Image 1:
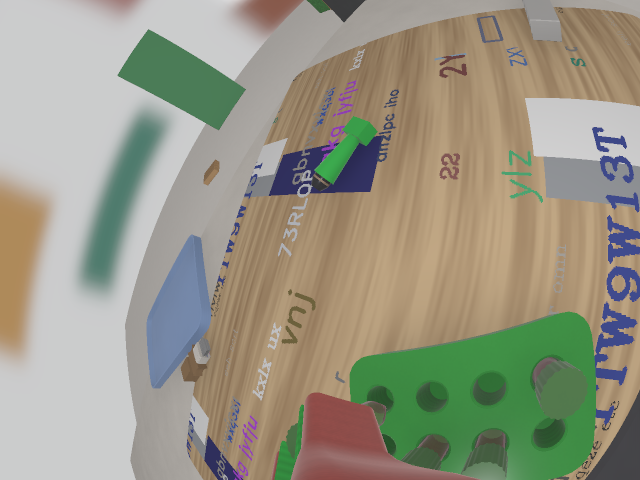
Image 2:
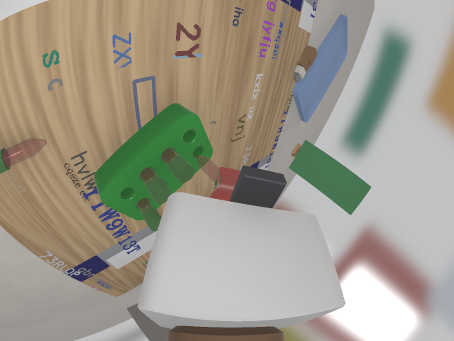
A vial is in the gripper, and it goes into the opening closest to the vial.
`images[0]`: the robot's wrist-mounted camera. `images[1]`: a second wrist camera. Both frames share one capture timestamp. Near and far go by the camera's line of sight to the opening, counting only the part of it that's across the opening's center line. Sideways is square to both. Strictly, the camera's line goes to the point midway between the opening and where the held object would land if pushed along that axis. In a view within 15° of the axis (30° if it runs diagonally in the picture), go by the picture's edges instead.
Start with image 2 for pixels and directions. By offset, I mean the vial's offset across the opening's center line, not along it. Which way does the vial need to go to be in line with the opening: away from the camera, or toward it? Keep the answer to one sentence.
It needs to go away from the camera.
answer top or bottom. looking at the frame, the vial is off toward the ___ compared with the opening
bottom
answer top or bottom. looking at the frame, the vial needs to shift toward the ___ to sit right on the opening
top
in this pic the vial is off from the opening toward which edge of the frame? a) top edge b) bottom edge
b
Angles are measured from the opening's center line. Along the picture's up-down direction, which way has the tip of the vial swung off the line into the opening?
Upward
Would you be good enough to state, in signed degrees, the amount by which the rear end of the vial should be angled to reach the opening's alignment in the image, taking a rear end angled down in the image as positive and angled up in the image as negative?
-2°
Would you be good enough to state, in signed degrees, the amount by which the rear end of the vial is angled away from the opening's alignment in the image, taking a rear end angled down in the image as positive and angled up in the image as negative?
+2°
